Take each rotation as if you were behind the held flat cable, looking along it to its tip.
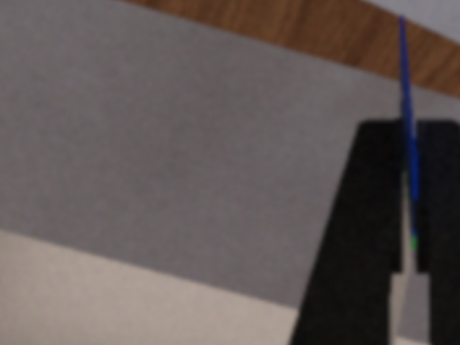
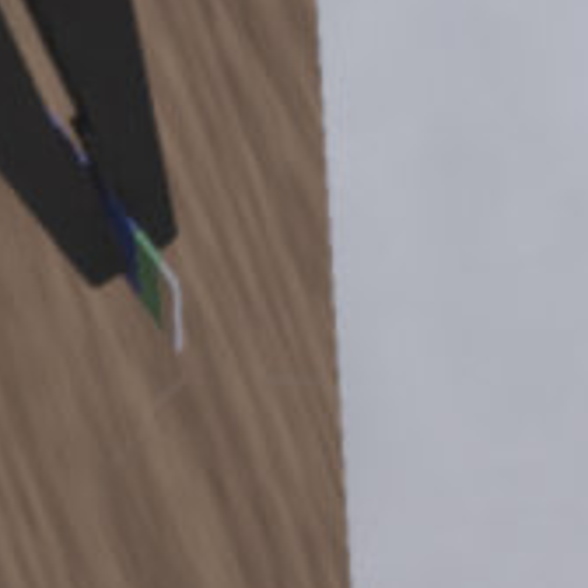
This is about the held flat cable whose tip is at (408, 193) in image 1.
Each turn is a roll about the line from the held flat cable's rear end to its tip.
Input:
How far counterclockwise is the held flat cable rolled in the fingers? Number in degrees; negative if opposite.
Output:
5
